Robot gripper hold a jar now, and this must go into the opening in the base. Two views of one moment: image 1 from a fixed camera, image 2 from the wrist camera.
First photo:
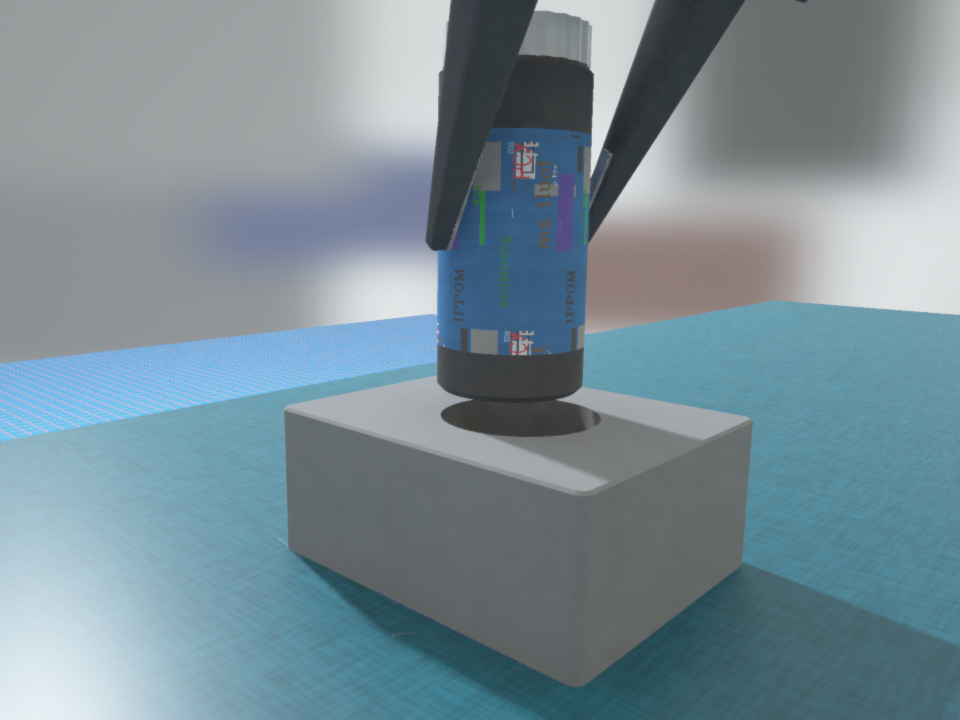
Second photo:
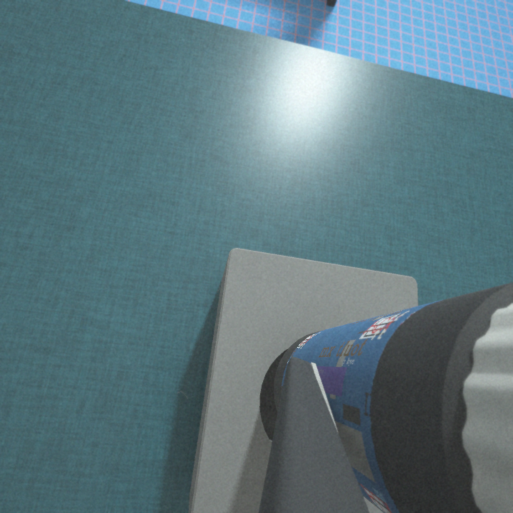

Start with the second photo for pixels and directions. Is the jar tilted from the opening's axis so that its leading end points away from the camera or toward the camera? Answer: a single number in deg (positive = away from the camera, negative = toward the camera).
0.0
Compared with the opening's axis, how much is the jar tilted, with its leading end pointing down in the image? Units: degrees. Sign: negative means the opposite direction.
0.0
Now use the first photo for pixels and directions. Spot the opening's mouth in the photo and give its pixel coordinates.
[520, 415]
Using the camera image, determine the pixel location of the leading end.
[509, 387]
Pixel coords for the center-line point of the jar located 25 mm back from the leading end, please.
[510, 313]
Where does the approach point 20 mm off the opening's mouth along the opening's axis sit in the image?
[521, 355]
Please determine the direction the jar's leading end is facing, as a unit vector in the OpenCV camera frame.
[-0.01, 0.98, 0.17]
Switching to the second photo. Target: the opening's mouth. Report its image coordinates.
[317, 401]
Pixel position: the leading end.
[327, 389]
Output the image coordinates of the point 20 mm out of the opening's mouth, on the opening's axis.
[335, 407]
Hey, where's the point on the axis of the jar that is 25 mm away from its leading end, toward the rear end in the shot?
[354, 395]
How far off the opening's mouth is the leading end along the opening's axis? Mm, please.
8 mm
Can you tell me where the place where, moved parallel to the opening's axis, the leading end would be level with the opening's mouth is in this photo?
[321, 387]
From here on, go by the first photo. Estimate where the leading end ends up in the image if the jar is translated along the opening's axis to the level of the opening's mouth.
[508, 411]
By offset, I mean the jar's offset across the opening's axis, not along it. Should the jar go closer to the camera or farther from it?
Closer
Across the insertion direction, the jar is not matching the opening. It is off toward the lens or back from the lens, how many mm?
Back from the lens, 5 mm.
